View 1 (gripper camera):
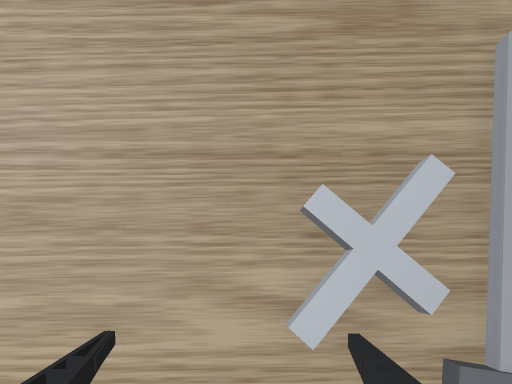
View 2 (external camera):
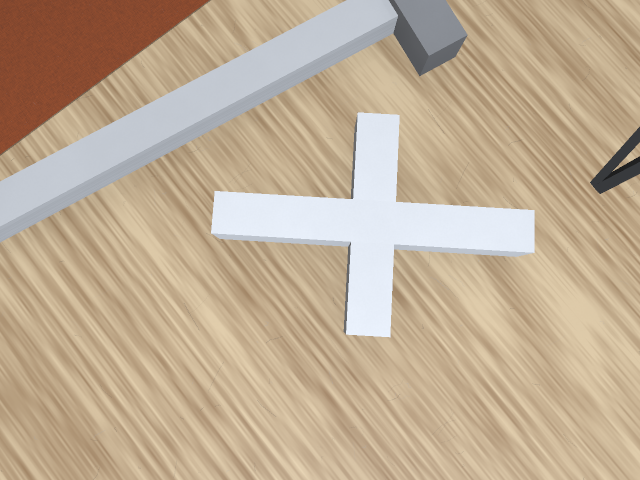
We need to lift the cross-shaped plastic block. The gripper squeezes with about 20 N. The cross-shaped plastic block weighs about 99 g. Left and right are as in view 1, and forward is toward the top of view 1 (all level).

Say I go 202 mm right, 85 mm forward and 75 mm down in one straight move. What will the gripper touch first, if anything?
Nothing
